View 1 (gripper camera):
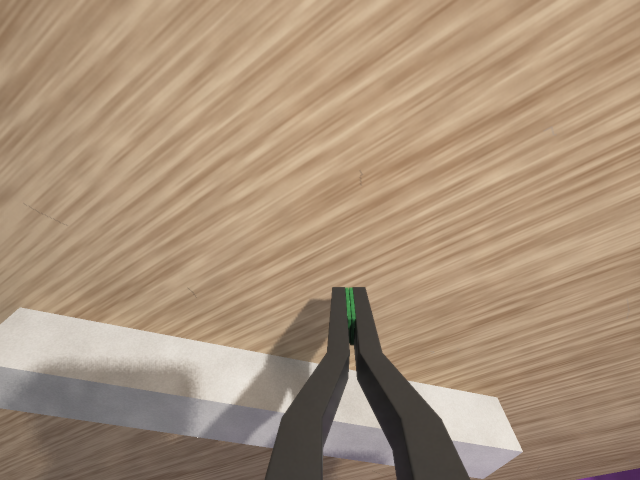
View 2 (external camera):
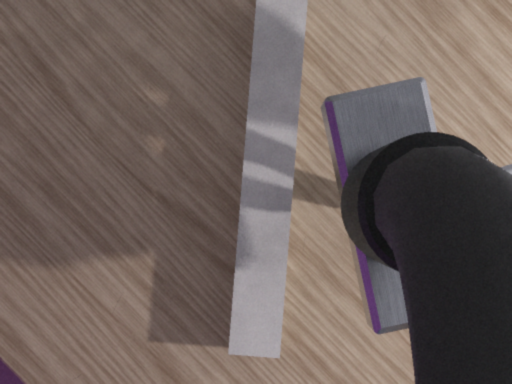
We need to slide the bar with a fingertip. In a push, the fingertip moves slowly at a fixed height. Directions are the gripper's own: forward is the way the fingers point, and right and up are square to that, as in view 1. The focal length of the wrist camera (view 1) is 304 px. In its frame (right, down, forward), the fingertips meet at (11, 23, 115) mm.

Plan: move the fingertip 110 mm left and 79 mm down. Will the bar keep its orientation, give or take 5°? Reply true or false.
false
